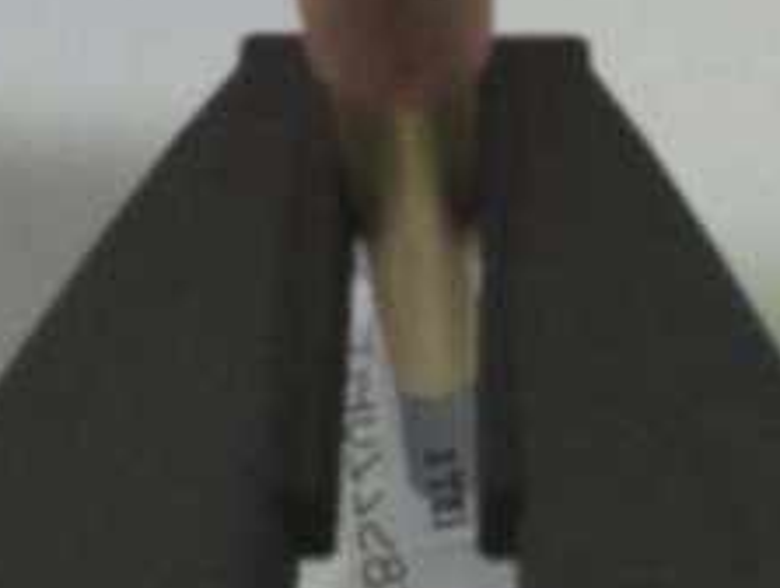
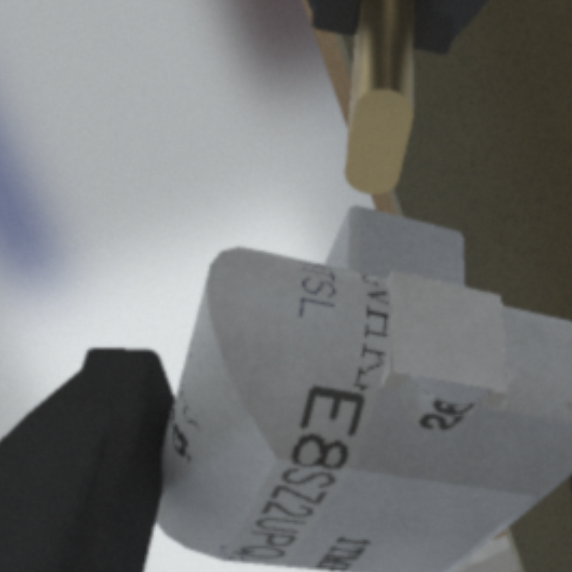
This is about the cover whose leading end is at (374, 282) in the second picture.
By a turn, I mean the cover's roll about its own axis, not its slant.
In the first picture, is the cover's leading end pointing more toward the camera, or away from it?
toward
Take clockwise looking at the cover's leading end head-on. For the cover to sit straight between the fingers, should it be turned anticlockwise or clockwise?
clockwise
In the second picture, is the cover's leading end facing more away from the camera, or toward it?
away
